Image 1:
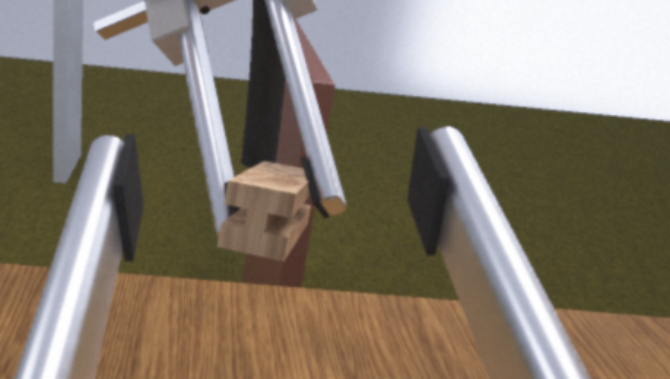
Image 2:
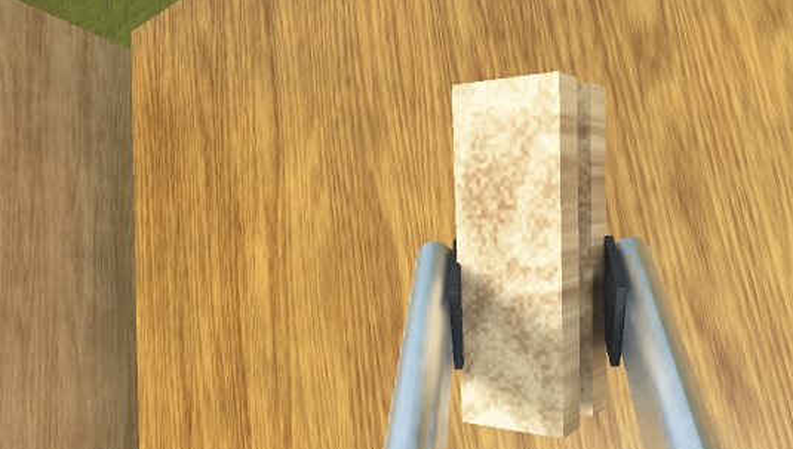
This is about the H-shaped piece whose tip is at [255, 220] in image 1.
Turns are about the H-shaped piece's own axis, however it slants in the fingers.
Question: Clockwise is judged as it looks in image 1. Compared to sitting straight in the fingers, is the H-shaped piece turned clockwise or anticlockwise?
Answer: Clockwise
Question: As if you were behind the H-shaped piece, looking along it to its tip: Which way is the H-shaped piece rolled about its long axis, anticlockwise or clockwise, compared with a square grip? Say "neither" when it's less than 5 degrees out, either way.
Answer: Anticlockwise
